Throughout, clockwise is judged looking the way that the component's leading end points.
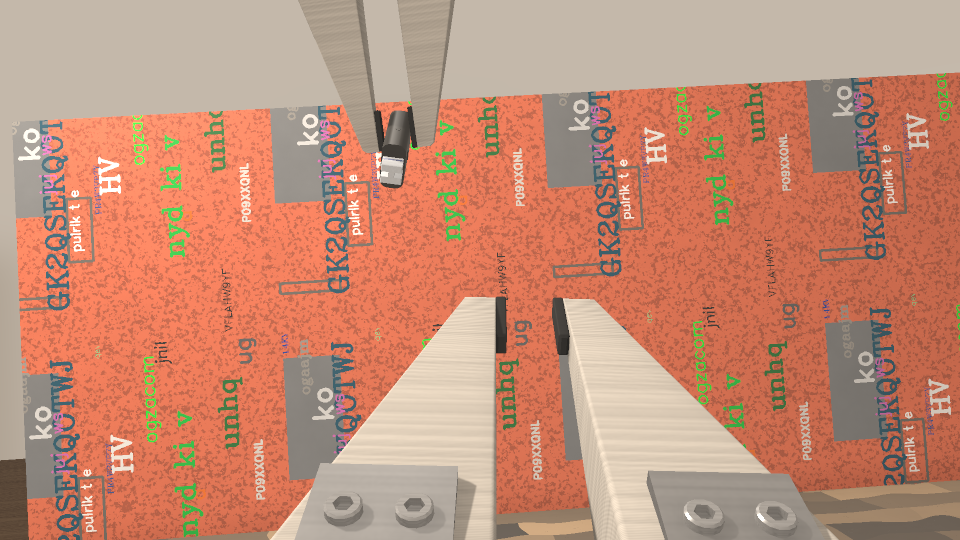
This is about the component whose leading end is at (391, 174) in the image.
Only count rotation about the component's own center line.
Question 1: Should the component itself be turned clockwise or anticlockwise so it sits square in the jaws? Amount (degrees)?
16° clockwise
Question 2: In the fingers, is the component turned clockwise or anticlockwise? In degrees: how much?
16° anticlockwise
